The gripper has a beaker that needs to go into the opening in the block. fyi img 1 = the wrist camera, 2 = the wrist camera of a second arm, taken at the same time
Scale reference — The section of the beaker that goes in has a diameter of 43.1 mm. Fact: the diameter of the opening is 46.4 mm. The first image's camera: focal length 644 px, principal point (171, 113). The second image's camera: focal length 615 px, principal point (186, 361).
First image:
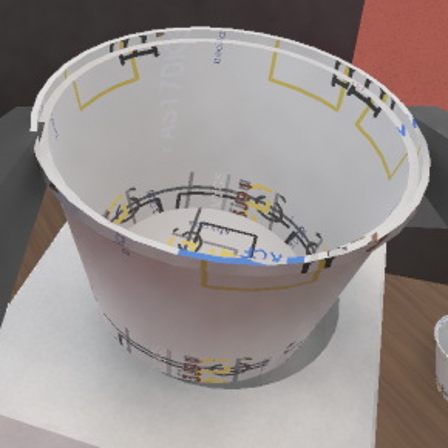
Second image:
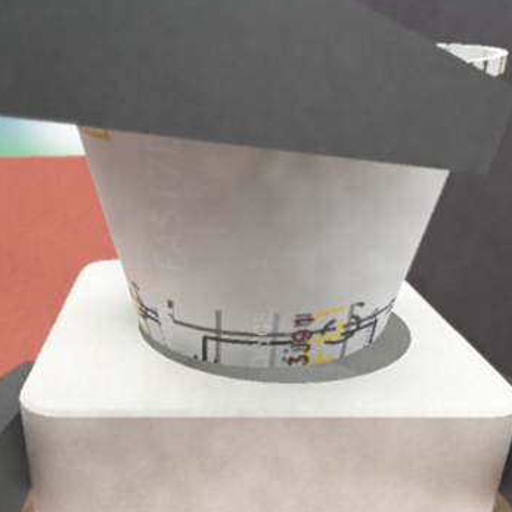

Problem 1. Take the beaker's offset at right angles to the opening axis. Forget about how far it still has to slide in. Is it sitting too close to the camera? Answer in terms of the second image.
No
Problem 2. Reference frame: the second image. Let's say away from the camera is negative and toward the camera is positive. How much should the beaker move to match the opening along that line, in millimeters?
+2.5 mm
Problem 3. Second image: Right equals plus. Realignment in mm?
2.3 mm
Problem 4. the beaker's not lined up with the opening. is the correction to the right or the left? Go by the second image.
to the right
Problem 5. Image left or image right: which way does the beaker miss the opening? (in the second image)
Image left
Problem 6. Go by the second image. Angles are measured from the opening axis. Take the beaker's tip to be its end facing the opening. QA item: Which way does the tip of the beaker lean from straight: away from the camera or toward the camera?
The tip leans 4° away from the camera.
